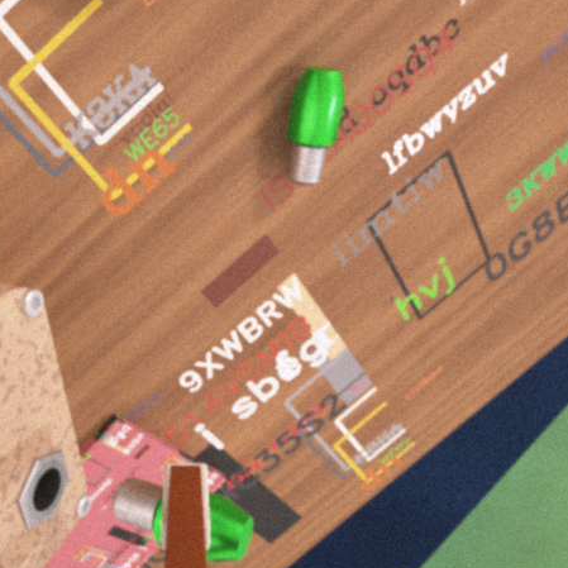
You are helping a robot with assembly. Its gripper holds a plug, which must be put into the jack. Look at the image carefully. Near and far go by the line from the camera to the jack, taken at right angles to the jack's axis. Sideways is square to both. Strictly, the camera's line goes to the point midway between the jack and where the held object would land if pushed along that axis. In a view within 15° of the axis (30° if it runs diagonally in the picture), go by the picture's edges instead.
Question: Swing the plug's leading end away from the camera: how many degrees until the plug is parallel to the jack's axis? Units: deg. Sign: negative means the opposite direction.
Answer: 0
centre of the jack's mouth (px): (47, 489)
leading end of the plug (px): (120, 496)
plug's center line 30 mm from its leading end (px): (228, 533)
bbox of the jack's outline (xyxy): [32, 467, 60, 511]
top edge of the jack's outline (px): (55, 468)
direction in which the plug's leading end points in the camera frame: [-0.90, -0.20, 0.39]
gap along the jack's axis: 22.0 mm
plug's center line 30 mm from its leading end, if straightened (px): (228, 533)
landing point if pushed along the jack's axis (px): (50, 472)
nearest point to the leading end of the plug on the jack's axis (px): (116, 514)
